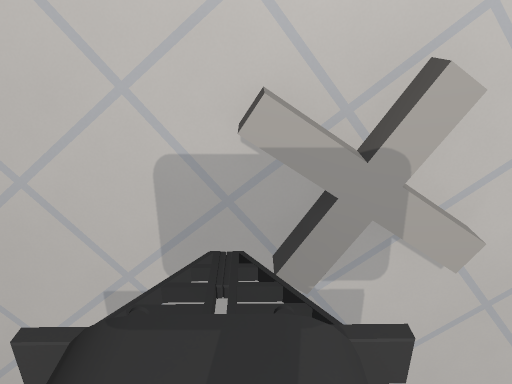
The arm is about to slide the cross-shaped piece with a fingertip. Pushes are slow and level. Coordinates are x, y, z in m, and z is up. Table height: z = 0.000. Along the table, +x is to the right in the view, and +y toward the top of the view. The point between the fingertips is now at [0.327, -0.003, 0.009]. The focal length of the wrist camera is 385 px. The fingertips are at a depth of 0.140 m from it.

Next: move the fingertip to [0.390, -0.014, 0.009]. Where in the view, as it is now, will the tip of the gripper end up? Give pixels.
[394, 279]

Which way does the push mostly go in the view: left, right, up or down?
right

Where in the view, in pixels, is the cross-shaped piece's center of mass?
[364, 184]

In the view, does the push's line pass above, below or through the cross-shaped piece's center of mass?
Below it

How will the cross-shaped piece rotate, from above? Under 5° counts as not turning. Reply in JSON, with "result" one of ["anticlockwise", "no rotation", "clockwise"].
{"result": "anticlockwise"}
